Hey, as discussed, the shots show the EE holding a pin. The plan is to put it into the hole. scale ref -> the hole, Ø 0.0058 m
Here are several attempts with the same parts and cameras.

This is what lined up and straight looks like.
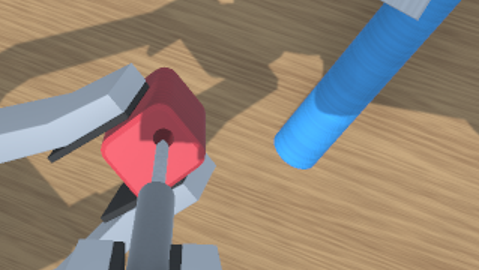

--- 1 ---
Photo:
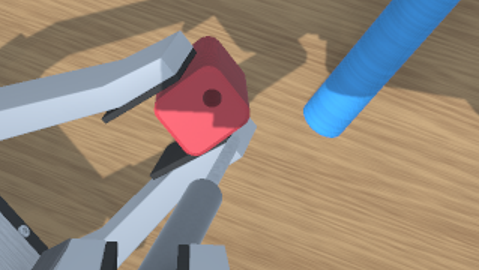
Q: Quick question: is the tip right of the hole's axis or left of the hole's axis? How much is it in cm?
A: Right, 0.67 cm
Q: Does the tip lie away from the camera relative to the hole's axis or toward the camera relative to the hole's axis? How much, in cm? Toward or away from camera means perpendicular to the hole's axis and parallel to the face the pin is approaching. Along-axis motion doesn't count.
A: Away, 0.10 cm
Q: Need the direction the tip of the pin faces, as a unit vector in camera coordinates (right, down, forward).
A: [0.24, -0.35, 0.91]
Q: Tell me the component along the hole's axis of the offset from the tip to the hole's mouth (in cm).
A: 2.92 cm

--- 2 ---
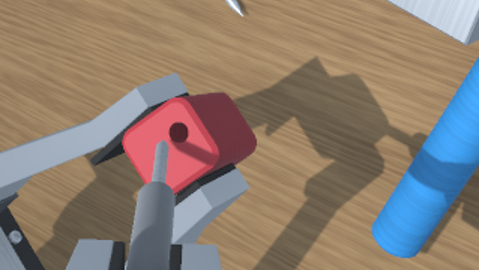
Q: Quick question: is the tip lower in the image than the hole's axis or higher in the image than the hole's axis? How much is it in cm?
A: Lower, 0.13 cm
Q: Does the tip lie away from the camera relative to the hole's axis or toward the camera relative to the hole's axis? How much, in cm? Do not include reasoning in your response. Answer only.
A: Away, 0.37 cm
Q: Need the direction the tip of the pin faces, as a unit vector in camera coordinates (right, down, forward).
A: [0.00, -0.32, 0.95]
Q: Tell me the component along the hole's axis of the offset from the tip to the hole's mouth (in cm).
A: 0.30 cm

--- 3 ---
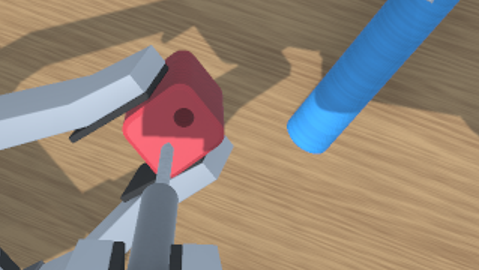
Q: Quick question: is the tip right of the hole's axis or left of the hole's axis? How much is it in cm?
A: Left, 0.36 cm
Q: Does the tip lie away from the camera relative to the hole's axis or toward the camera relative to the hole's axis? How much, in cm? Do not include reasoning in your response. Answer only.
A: Away, 0.45 cm
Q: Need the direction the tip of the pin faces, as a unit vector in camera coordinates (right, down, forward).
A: [0.02, -0.32, 0.95]
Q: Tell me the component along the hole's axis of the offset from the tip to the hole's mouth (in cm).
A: 0.90 cm

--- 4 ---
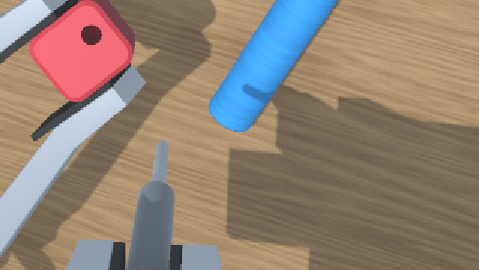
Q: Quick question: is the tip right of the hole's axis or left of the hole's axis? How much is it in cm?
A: Right, 1.96 cm
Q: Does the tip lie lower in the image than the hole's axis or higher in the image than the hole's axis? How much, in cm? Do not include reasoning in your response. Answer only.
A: Lower, 2.75 cm
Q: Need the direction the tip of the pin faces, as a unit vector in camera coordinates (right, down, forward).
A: [0.00, -0.32, 0.95]
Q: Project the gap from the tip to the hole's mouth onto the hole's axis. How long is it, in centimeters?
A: Hard to tell when looking along the axis: probably 0.50 to 3.30 cm. A look from the side would help.

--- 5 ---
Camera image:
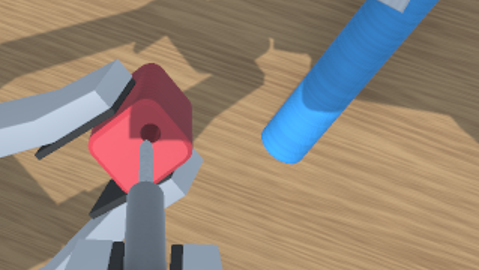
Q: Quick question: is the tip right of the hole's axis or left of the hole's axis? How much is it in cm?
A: Left, 0.09 cm
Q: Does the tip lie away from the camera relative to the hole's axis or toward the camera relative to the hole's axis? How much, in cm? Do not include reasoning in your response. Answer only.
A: Away, 0.10 cm
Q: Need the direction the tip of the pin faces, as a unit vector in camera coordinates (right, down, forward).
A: [-0.05, -0.33, 0.94]
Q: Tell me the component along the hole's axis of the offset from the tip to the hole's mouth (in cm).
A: 0.28 cm

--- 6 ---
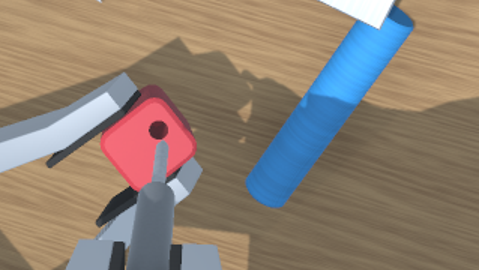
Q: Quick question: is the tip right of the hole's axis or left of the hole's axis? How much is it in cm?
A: Right, 0.05 cm
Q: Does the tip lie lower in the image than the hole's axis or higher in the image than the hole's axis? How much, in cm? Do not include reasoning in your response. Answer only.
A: Higher, 0.10 cm
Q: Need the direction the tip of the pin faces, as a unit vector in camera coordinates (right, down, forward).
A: [0.00, -0.32, 0.95]
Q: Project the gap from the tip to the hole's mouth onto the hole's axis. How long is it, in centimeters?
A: Hard to tell when looking along the axis: probably 1.70 to 4.70 cm. A look from the side would help.

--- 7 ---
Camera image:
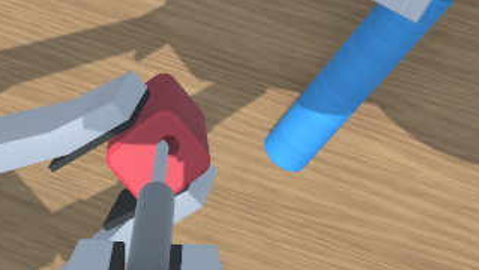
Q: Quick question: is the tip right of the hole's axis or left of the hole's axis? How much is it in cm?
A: Left, 0.16 cm
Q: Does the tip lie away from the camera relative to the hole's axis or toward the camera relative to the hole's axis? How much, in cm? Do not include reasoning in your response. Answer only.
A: Toward, 0.15 cm
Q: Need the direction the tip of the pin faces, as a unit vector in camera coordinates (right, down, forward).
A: [0.00, -0.32, 0.95]
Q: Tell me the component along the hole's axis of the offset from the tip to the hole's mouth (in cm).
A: 0.02 cm
